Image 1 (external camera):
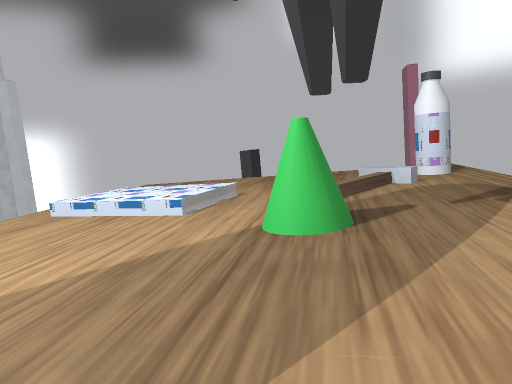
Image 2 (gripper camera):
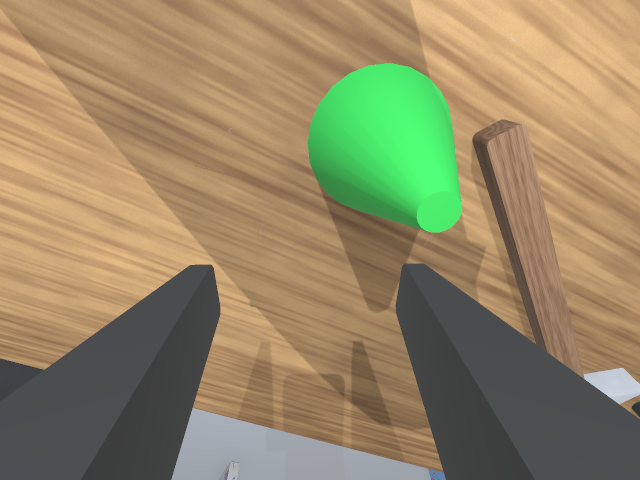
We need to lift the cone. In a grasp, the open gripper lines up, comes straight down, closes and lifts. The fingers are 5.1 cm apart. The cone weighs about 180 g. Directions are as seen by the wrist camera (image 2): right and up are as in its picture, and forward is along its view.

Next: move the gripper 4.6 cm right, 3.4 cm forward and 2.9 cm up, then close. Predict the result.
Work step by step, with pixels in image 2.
Open fingertips: (363, 199) and (493, 199)
Their height above the table: 6.8 cm
Way in: clear.
The fingers overlap it by 2.6 cm from their tips.
Width at the pads: 3.1 cm
Once gripped, the pads press on it about 20° from head-on.
Weight: about 180 g
Center of mass: (391, 158), 0.5 cm horizontally from the middle of where it's gripped
The pads can hold that.
Answer: It's held firmly, and lifts cleanly.

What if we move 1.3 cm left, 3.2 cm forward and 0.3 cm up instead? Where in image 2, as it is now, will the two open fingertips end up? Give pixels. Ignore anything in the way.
(211, 267) and (345, 266)

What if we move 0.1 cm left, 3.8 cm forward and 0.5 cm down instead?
(244, 285) and (372, 284)
